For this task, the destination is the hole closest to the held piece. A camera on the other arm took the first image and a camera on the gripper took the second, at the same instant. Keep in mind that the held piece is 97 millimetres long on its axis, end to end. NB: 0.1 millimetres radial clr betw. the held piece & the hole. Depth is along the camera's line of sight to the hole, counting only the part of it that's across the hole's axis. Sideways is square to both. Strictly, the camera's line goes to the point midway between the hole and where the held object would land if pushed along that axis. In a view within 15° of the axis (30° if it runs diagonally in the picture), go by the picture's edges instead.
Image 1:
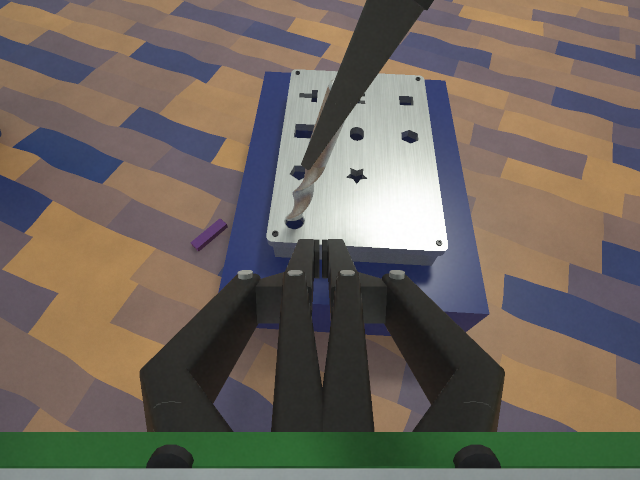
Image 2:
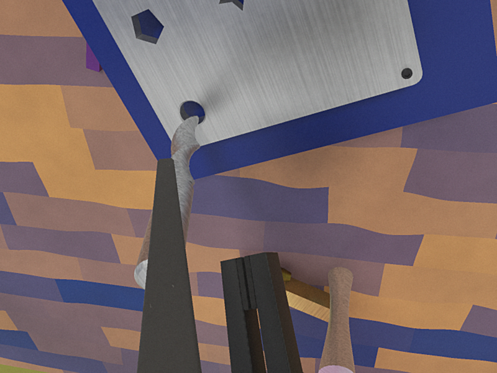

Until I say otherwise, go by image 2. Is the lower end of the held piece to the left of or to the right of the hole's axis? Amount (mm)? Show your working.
Leading end at (189, 125), hole at (191, 113)
Gap along the axis ≈ 7.7 mm
Pushed straight in, it lands at (195, 118)
Its miss has a component of 4.9 px to the right
Scale that way ≈ 2.25 px/mm
Offset = 4.9 / 2.25 = 2.2 mm
So: 2.2 mm right
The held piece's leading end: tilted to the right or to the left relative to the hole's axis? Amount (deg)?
8° left
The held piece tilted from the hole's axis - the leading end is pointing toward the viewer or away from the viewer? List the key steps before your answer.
If it were straight, the held piece would be seen about 34° from end-on
It's seen about 23° from end-on
Its tail end leans 34 - 23 = 11° toward the viewer, so its leading end points away from the viewer
So: away
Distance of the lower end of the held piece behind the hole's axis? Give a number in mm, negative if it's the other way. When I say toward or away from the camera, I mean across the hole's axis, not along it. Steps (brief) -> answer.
Image 2: leading end at (189, 125), hole at (191, 113)
Image 1: leading end at (294, 217), hole at (294, 220)
Let g be the gap along the axis, d the offset away from image 2's camera, and s the offset to the right in image 2
s ≈ 2.2 mm
In image 2 it looks 4.9 mm out along the axis: 0.53 g + 0.85 d - 0.01 s = 4.9
In image 1 it looks 2.3 mm out along the axis: 0.55 g - 0.35 d - 0.76 s = 2.3
Solving: g = 7.8 mm, d = 0.9 mm
So: 0.9
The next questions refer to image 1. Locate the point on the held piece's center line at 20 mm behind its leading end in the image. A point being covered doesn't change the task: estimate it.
(301, 198)
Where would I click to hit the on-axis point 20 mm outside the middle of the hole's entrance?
(293, 202)
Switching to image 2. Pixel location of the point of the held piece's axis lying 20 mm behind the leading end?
(185, 145)
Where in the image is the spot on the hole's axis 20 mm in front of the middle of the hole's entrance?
(177, 135)
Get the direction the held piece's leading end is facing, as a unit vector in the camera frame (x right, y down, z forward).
[-0.03, -0.51, 0.86]
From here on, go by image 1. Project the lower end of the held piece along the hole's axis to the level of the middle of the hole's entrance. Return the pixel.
(294, 223)
